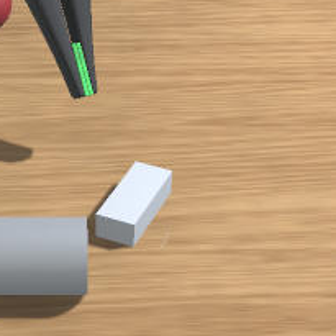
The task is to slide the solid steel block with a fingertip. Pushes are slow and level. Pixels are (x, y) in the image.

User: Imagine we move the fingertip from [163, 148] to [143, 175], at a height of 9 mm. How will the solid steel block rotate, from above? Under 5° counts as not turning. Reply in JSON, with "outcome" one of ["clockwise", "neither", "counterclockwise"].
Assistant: {"outcome": "neither"}
